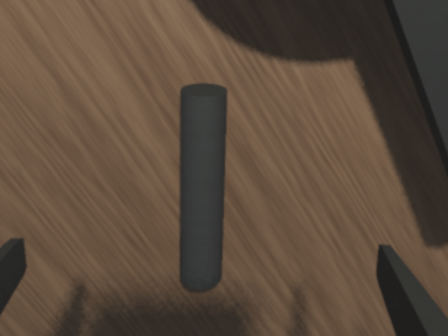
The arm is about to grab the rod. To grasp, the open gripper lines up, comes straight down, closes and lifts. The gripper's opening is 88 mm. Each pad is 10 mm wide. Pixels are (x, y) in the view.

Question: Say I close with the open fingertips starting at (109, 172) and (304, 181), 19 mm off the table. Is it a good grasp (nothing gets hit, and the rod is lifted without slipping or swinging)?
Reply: No
